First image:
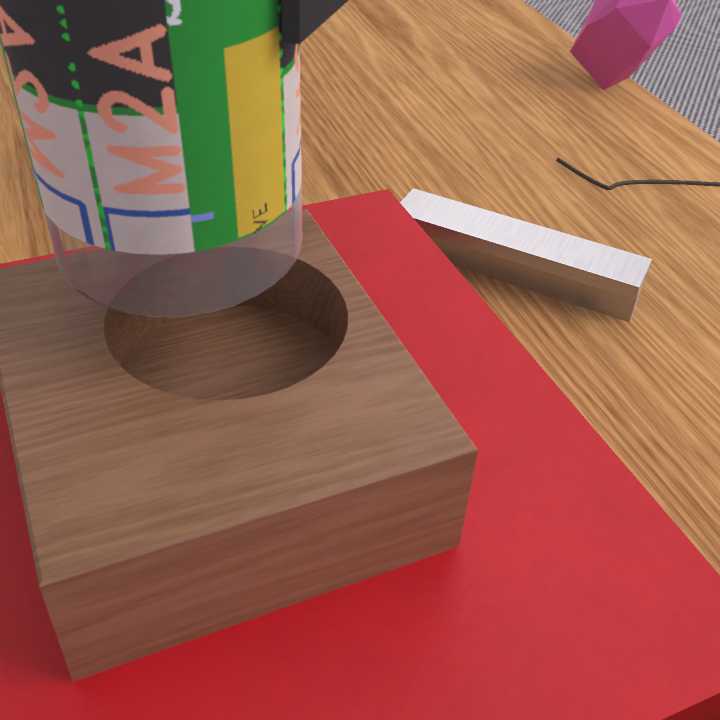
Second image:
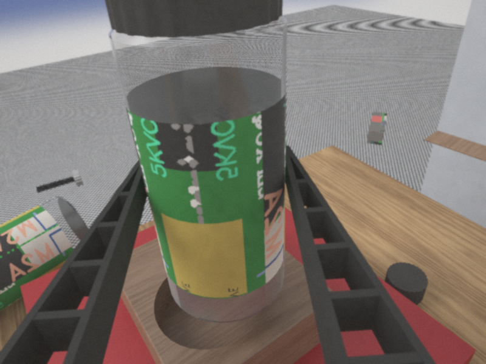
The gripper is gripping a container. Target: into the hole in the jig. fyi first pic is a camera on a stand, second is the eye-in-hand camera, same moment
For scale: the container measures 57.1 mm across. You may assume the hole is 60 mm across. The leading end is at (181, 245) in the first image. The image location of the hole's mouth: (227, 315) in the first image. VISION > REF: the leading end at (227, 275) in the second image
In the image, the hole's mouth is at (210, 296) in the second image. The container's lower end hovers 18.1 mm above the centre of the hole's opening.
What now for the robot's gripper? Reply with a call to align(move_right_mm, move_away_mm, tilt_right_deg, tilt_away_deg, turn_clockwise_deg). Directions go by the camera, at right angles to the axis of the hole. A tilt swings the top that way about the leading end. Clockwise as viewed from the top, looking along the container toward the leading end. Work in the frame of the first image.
align(9.4, -5.5, 1, 1, 0)
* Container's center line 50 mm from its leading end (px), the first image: (154, 38)
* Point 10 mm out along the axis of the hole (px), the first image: (225, 283)
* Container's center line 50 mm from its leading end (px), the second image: (218, 195)
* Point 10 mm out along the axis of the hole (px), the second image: (207, 284)
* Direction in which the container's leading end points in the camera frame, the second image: [0.05, 0.83, 0.55]
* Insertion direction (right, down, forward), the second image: [0.06, 0.82, 0.57]
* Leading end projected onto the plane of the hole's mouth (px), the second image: (230, 298)
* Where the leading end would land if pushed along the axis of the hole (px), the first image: (188, 305)
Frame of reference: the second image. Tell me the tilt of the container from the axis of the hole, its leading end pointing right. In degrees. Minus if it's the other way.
-0.7
